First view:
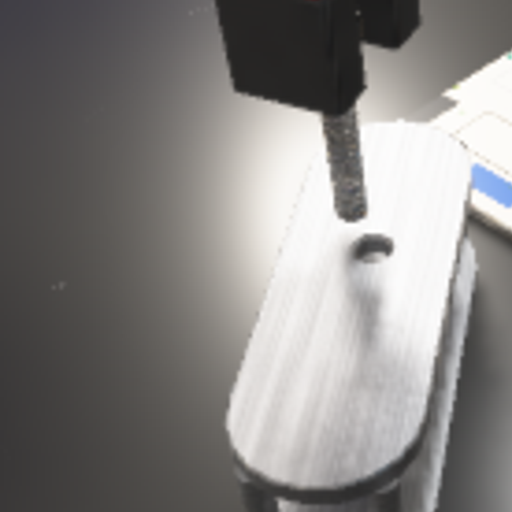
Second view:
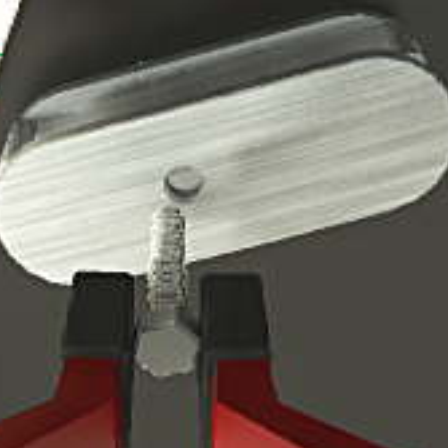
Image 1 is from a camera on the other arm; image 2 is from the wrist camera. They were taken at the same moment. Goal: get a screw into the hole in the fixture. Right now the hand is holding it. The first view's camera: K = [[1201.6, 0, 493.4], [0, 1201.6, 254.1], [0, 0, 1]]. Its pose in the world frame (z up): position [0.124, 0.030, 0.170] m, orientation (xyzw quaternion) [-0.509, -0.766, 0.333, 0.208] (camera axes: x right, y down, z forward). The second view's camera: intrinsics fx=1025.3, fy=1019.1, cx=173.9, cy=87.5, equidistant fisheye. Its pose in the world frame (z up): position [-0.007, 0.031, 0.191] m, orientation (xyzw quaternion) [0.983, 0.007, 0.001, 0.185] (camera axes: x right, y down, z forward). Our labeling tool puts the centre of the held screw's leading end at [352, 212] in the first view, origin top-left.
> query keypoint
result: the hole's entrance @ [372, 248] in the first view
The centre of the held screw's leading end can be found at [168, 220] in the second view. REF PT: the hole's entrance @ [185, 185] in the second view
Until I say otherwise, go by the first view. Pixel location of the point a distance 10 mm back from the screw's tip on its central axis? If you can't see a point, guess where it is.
[346, 167]

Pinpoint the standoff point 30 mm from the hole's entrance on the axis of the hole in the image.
[354, 107]

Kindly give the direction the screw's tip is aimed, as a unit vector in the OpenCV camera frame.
[0.02, 0.72, 0.69]

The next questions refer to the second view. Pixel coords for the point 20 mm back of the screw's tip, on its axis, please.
[167, 281]

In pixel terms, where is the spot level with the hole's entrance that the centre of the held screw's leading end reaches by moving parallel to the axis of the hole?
[168, 209]

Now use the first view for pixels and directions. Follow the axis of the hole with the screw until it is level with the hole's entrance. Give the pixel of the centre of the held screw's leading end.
[354, 230]

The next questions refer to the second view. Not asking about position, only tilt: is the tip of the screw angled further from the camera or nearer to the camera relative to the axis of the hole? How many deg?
0 degrees

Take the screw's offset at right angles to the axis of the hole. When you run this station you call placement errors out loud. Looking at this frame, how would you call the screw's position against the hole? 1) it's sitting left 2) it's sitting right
1

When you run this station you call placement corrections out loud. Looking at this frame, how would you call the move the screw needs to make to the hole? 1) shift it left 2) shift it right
2

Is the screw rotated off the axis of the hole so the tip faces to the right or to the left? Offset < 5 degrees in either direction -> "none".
none

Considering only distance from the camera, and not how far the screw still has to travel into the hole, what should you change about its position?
Move it closer to the camera
